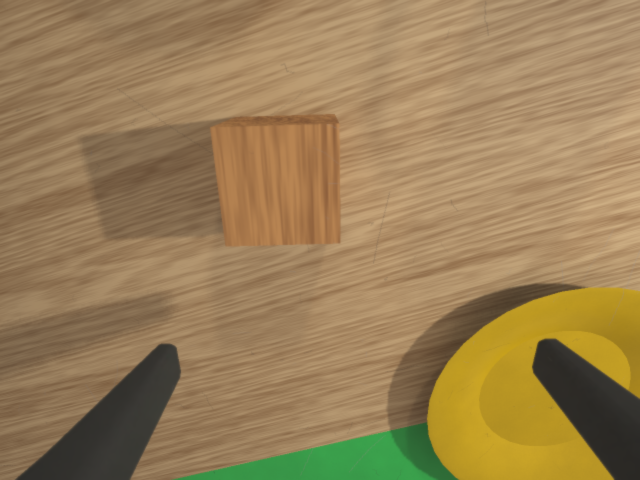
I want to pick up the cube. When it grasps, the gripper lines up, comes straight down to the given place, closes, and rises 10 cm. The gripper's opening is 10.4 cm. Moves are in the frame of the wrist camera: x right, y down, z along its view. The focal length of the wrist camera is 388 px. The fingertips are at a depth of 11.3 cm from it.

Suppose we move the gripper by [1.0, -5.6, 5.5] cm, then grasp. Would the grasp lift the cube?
No

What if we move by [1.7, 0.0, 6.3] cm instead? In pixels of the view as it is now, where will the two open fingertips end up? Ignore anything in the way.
[266, 317] and [495, 314]

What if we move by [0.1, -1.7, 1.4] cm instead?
[198, 293] and [515, 289]

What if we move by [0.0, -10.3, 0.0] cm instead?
[178, 7] and [534, 1]

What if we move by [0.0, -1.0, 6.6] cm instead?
[230, 294] and [455, 291]

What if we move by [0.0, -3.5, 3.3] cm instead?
[210, 240] and [486, 236]

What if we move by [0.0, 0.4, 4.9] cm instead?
[221, 334] and [470, 331]
